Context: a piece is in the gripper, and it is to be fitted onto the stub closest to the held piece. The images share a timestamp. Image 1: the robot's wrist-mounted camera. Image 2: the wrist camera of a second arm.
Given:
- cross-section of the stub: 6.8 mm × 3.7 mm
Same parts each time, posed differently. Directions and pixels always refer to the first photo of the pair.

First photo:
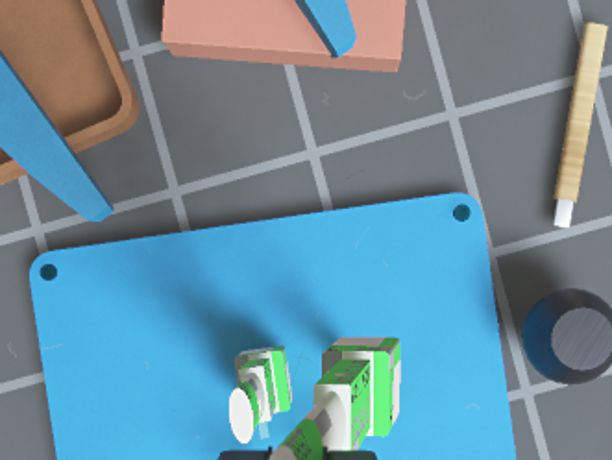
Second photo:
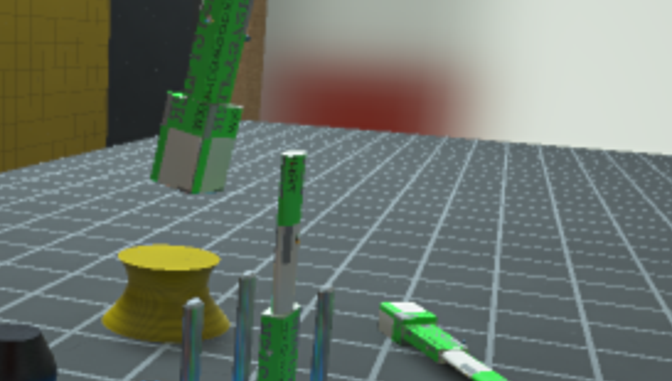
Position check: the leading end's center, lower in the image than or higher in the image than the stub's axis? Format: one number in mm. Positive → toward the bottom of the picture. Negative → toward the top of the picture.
-3.5
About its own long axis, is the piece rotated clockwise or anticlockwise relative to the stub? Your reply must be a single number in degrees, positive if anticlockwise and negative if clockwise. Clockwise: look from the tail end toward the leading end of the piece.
-8
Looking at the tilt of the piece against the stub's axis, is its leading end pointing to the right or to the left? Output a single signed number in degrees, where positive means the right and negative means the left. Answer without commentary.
+9
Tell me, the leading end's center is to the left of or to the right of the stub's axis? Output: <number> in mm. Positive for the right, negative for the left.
+1.3
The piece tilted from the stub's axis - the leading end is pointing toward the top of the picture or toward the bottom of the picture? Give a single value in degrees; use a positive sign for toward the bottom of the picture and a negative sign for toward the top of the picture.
-4
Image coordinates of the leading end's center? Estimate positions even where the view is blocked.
(369,375)
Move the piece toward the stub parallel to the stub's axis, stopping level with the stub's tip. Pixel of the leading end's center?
(364,363)
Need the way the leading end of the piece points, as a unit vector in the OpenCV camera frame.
[0.18, -0.11, 0.98]

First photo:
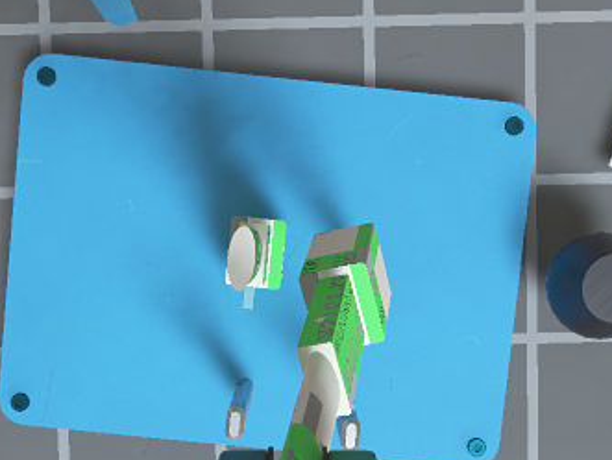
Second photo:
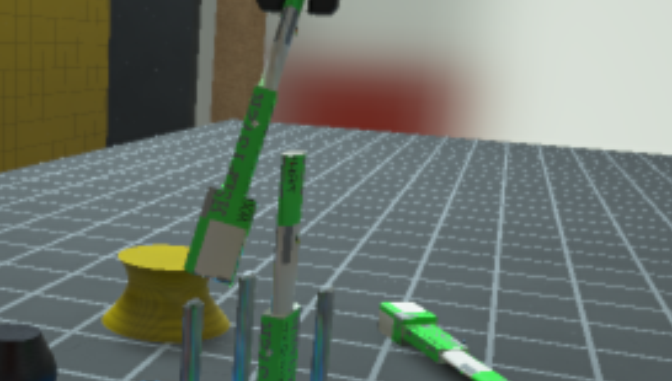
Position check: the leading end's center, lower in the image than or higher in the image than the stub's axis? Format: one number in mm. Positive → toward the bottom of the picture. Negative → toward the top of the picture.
-0.6
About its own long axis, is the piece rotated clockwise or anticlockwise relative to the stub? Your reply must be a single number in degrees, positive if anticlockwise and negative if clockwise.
+20
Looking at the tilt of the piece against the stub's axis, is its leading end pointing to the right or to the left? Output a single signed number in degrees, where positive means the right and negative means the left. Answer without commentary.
+8
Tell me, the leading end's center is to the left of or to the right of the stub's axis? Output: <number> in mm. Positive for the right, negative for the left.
-3.6
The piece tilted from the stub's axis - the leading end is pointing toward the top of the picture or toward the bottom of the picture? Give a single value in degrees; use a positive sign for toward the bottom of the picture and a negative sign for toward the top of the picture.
-20
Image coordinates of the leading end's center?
(352,264)
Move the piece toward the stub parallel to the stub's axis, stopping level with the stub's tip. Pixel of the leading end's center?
(350,263)
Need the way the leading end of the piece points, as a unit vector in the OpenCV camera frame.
[0.13, -0.42, 0.90]

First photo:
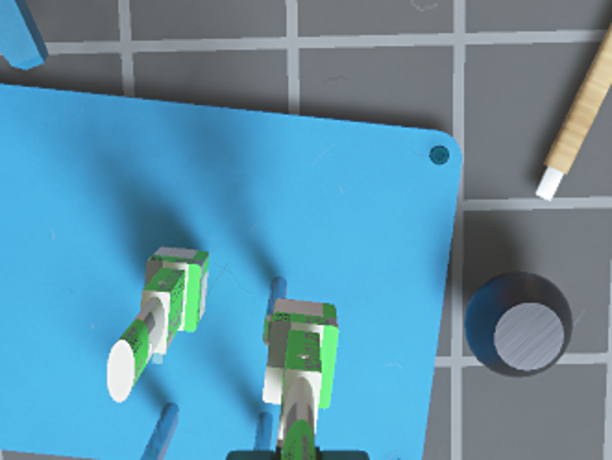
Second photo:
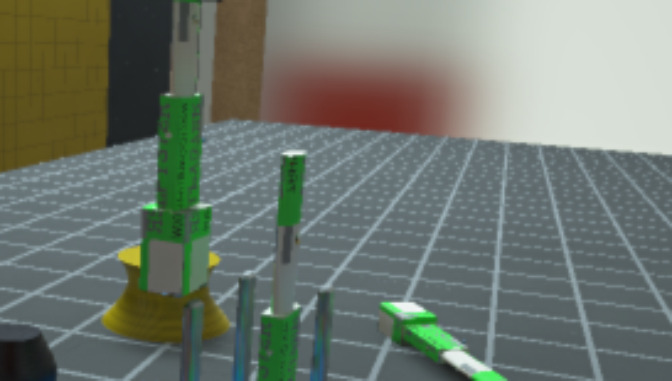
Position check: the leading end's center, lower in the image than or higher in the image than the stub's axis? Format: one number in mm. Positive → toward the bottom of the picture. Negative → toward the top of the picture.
+0.7
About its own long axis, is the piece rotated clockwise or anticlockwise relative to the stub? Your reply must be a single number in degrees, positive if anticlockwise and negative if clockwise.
0
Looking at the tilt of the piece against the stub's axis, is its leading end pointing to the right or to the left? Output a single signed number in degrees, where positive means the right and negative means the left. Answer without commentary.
0
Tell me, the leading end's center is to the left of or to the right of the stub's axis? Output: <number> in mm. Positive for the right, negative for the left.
+5.7
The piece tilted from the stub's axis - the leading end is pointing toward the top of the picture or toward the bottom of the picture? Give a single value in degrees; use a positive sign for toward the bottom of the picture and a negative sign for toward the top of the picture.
0
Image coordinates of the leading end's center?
(301,338)
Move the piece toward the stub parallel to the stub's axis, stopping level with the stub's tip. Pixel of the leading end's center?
(301,335)
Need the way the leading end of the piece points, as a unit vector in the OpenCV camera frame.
[0.00, -0.22, 0.98]
